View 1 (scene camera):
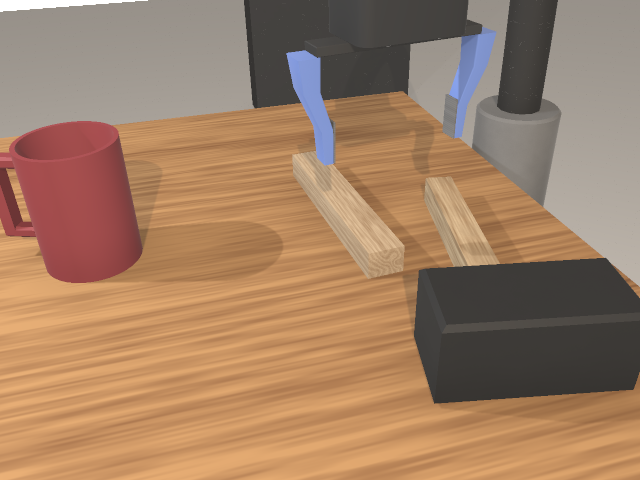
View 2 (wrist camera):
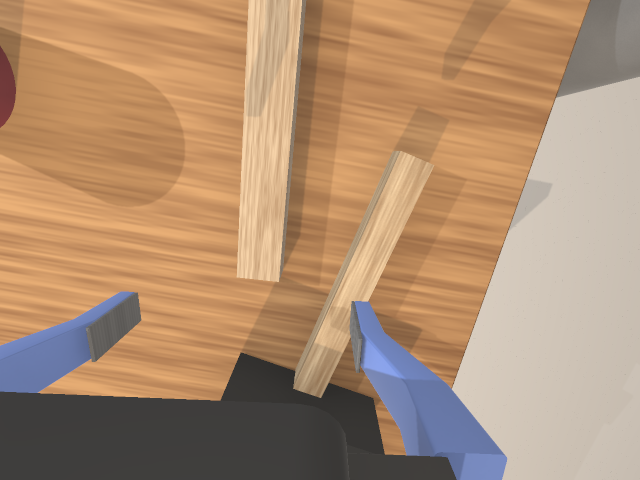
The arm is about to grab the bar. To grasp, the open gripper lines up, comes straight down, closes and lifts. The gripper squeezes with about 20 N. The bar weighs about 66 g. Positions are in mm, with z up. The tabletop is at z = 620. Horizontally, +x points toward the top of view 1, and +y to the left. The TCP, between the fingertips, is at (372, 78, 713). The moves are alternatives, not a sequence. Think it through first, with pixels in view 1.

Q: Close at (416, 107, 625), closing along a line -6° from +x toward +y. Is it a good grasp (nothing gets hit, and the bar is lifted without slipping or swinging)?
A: Open fingertips: (341, 255) and (348, 199)
Their height above the table: 5 mm
Way in: a finger hits the bar at (341, 181).
Answer: No

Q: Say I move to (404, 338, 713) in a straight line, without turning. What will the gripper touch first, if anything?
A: Path of the gripper's tip: (391, 147) to (28, 136)
Height above the table: 93 mm to 93 mm
After 144 mm, a finger hits the mug at (107, 146).
Answer: The mug
